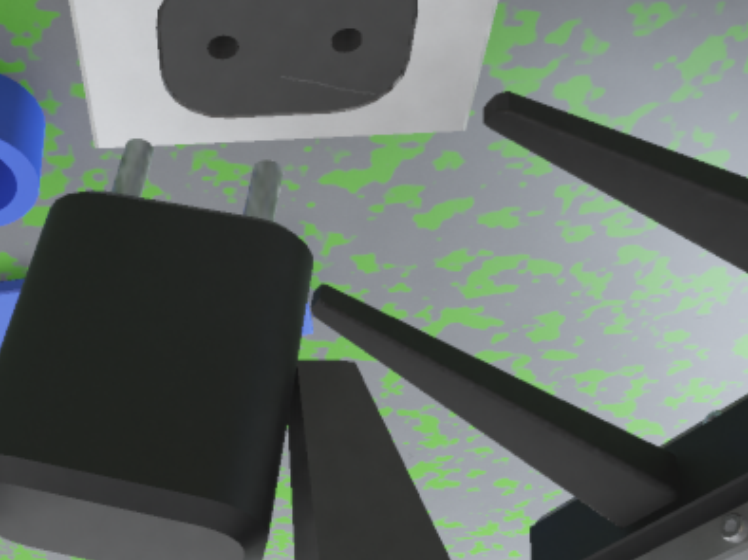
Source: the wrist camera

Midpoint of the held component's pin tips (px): (204, 156)
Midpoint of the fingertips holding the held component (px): (135, 374)
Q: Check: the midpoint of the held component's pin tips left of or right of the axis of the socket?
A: Left
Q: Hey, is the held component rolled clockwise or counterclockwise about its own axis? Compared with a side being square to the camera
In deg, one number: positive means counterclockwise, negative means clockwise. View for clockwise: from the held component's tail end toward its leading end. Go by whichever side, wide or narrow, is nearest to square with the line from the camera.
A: 7
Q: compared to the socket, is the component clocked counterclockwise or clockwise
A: clockwise
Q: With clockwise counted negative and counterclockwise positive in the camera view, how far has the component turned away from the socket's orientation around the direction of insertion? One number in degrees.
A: -5°
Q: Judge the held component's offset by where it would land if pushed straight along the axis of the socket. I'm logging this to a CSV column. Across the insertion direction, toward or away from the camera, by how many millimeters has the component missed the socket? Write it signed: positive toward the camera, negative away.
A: -1
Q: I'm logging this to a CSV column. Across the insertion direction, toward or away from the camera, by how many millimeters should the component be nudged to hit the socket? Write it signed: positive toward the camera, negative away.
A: 1
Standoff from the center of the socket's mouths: 21 mm
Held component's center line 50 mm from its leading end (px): (124, 466)
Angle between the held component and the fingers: 12°
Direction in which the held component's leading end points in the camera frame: [0.23, -0.80, 0.55]
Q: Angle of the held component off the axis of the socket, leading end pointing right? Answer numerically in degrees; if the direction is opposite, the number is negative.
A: 12
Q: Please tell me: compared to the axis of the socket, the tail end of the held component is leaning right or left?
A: Left
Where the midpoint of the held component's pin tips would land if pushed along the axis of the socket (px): (201, 56)
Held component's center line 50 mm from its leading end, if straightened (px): (212, 474)
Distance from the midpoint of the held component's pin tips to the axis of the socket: 13 mm
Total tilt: 12°
